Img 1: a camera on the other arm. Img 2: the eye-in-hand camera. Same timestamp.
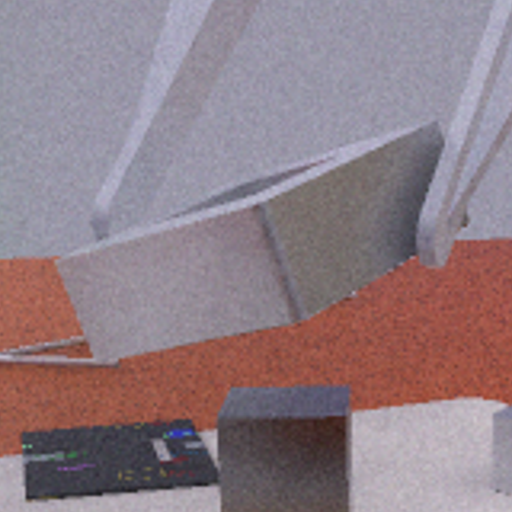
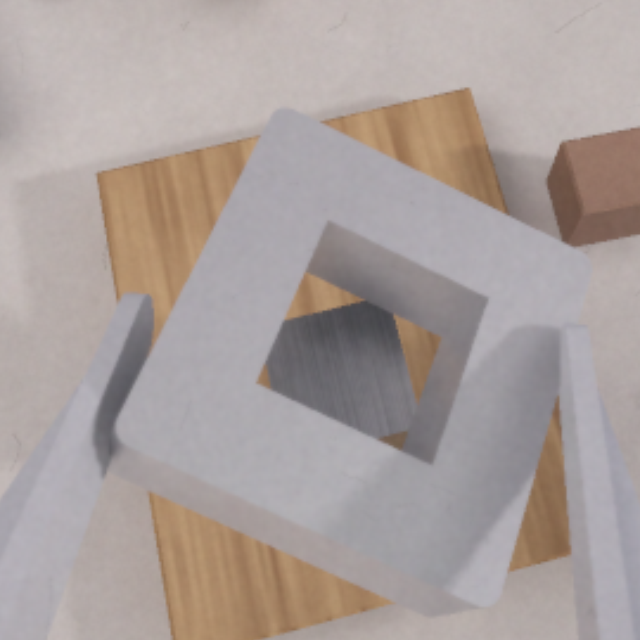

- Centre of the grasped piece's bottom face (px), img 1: (283, 292)
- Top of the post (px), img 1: (286, 401)
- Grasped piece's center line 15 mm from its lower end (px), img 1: (253, 209)
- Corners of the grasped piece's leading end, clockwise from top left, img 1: (90, 364), (269, 270), (476, 221), (302, 323)
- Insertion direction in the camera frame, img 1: [0.03, 0.95, 0.30]
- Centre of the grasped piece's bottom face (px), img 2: (340, 375)
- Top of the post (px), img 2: (339, 375)
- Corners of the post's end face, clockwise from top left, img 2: (258, 326), (388, 294), (422, 426), (286, 461)
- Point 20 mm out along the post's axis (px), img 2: (333, 350)
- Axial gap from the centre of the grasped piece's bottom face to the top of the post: 0.0183 m
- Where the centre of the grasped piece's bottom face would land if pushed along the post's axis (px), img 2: (344, 396)
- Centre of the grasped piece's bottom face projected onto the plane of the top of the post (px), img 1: (287, 396)

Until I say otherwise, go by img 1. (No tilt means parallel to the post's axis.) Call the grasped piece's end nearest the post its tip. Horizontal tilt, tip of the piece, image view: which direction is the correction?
Left

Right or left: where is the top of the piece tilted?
left

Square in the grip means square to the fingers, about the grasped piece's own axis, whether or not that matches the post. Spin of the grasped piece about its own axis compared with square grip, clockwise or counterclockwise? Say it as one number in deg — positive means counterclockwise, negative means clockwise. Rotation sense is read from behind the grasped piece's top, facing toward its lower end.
-16

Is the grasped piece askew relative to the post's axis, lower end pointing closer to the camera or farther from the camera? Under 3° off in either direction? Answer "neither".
neither

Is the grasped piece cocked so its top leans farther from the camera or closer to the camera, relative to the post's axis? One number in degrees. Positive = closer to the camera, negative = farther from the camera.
-1

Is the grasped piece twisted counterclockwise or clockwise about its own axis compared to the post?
Clockwise

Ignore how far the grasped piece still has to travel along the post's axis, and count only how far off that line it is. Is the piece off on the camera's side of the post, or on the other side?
the other side

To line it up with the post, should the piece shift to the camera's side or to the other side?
the camera's side

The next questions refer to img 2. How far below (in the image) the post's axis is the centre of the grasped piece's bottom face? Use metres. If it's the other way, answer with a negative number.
+0.0032
